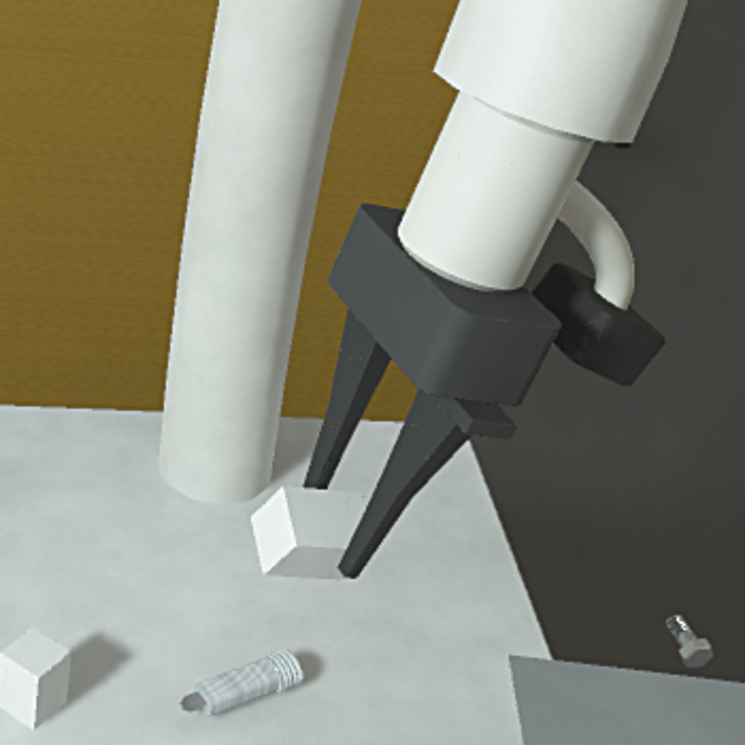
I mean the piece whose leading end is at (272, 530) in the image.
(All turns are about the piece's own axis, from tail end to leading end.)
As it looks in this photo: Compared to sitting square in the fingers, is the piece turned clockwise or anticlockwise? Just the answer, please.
Clockwise
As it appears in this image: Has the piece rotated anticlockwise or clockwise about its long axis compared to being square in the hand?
Clockwise
